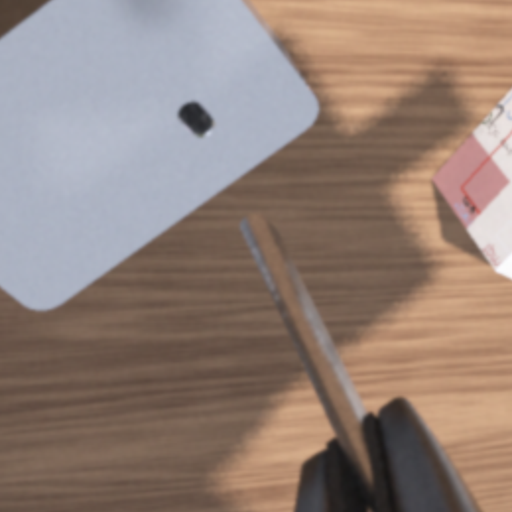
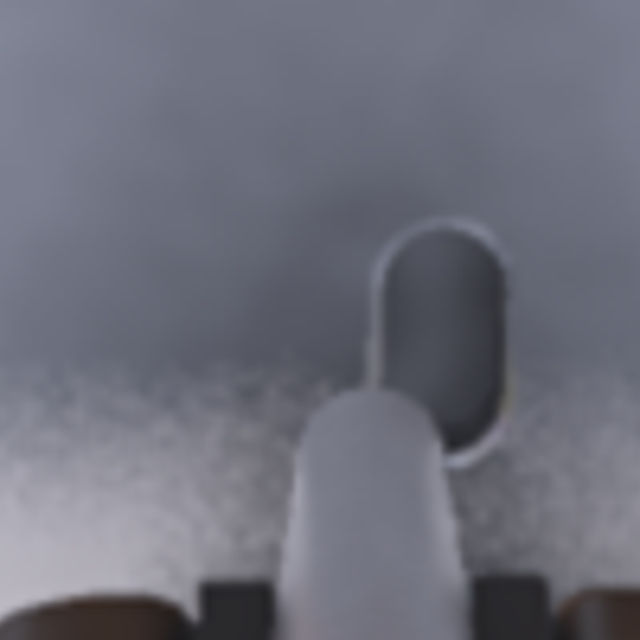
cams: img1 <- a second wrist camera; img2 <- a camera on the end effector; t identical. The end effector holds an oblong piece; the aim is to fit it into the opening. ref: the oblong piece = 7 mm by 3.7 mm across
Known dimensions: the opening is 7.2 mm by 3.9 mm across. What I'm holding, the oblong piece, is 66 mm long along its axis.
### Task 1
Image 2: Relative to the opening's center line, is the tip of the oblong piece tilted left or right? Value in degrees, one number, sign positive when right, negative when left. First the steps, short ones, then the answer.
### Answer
Tip at (371, 522)
20 mm back along its center line: (372, 598)
If it were straight, that would be at (372, 598)
The difference has a component of 0.0 px right
At about 44.33 px/mm, that's 0.0 / 44.33 = 0.0 mm
Its tail end leans asin(0.0 / 20) = 0° that way
Answer: 0
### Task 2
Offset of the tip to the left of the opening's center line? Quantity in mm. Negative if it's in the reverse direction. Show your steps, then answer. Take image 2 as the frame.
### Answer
Tip at (371, 522), opening at (443, 343)
Gap along the axis ≈ 34.2 mm
Pushed straight in, it lands at (369, 429)
Its miss has a component of 72.5 px left
Scale that way ≈ 31.84 px/mm
Offset = 72.5 / 31.84 = 2.3 mm
Answer: +2.3
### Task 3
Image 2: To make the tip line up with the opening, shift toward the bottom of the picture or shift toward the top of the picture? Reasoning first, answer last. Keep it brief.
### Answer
Tip at (371, 522), opening at (443, 343)
Gap along the axis ≈ 34.2 mm
Pushed straight in, it lands at (369, 429)
Its miss has a component of 86.1 px toward the bottom of the picture
Scale that way ≈ 31.8 px/mm
Offset = 86.1 / 31.8 = 2.7 mm
Answer: Up
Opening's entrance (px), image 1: (196, 119)
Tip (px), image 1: (259, 230)
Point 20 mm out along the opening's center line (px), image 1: (229, 191)
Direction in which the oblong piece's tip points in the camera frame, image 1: [-0.30, -0.60, 0.74]
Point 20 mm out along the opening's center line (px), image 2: (452, 383)
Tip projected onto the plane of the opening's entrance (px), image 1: (198, 101)
